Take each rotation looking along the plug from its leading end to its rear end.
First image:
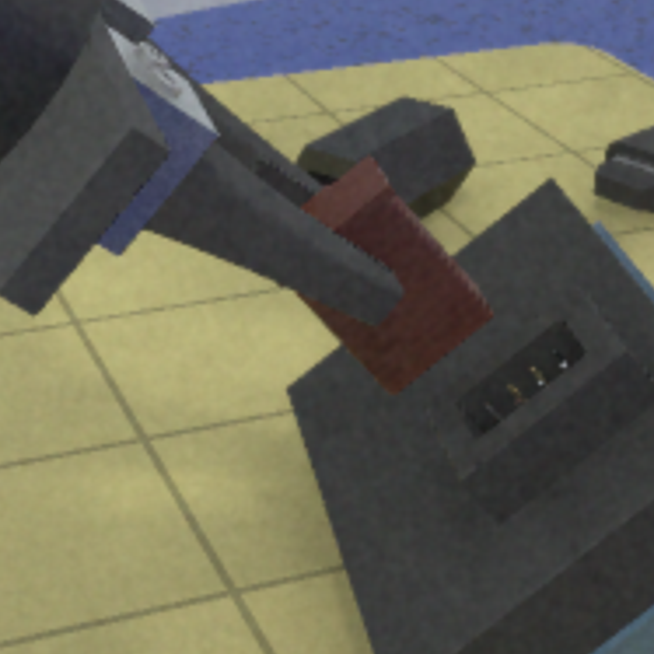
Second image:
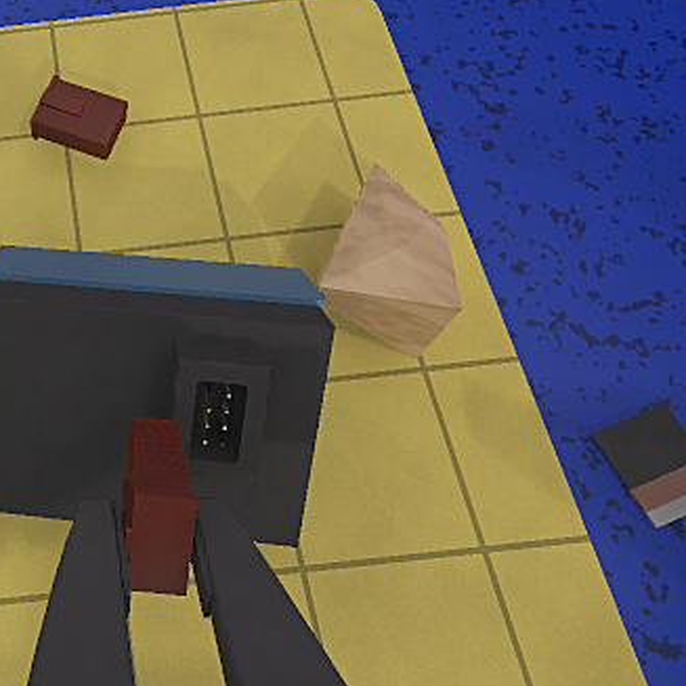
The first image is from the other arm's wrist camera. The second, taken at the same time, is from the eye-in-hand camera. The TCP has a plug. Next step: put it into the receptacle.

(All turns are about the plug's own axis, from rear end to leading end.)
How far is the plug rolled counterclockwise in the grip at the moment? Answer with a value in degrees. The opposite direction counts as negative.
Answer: 2
